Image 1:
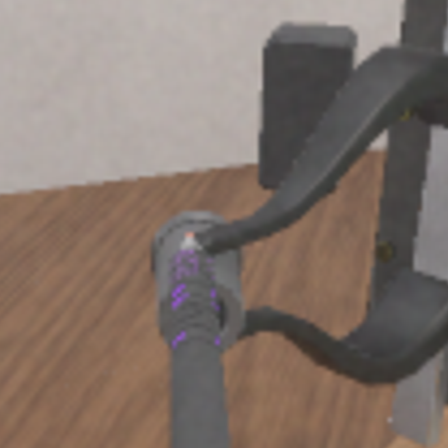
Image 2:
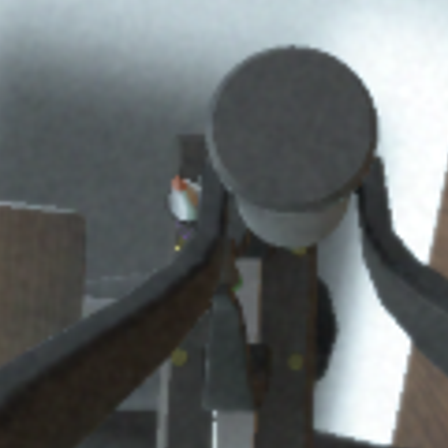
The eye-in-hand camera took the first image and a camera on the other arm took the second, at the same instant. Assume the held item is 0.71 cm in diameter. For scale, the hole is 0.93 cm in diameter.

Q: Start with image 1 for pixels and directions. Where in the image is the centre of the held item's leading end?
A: [189, 234]
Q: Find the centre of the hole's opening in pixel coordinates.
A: [200, 319]
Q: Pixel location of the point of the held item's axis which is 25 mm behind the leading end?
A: [192, 289]
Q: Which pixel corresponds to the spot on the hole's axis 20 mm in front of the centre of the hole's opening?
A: [203, 367]
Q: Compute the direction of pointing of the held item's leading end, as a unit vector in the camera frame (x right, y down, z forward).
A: [-0.01, -0.55, 0.84]
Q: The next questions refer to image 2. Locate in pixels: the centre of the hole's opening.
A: [293, 191]
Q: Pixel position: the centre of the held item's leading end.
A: [177, 178]
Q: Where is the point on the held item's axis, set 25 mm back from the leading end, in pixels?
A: [194, 213]
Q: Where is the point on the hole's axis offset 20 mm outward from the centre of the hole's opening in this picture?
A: [293, 219]
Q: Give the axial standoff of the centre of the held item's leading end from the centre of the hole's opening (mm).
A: 2.0
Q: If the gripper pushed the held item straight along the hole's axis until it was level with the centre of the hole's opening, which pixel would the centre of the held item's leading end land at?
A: [175, 175]
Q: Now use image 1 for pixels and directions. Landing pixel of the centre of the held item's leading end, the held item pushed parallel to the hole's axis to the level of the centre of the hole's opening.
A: [189, 230]
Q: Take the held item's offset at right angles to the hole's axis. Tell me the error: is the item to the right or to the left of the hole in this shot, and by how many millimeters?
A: To the left, 1.1 millimeters
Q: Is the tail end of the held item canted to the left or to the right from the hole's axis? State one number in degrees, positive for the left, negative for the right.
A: 0.0
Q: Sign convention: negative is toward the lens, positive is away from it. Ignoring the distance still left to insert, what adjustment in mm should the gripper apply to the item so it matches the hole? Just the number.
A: 16.5
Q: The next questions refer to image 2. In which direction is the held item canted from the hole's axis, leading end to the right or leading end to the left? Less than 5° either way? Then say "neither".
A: neither
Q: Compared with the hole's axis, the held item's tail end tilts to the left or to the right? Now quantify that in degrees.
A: 0.0°
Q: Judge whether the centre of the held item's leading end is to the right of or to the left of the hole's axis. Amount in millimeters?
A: 16.3 mm left
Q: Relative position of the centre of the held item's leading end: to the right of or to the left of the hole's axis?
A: Left
